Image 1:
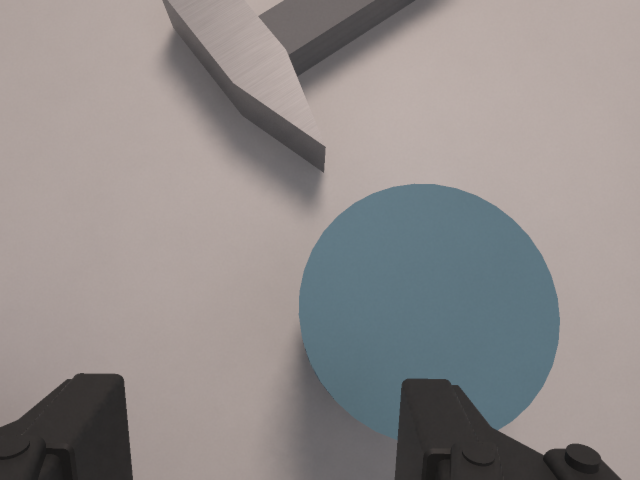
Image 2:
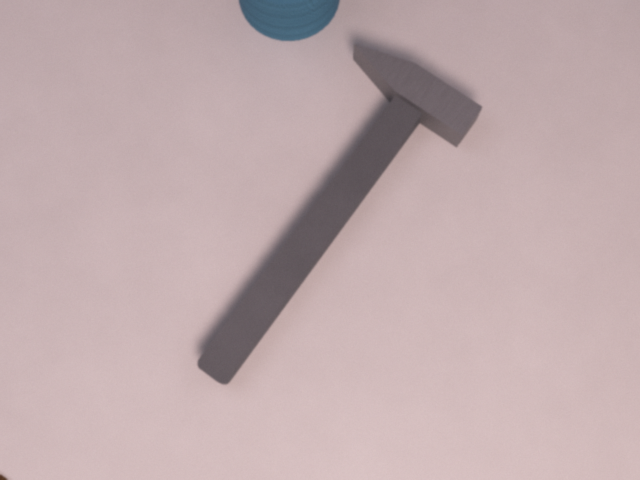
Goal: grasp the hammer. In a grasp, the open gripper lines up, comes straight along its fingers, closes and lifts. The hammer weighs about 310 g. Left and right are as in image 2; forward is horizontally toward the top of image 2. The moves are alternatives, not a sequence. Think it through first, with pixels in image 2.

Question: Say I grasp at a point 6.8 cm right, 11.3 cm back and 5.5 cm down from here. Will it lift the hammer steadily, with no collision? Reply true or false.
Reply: Open fingertips: [404, 102] and [484, 80]
Their height above the table: 1.5 cm
Way in: a finger hits the hammer at [393, 71].
Answer: false

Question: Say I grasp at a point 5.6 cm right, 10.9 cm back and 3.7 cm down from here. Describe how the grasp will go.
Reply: Open fingertips: [386, 85] and [469, 62]
Their height above the table: 3.3 cm
Way in: clear.
Between the pads: nothing. They close 0.5 cm short of it.
Answer: The fingers miss it, and close on air.
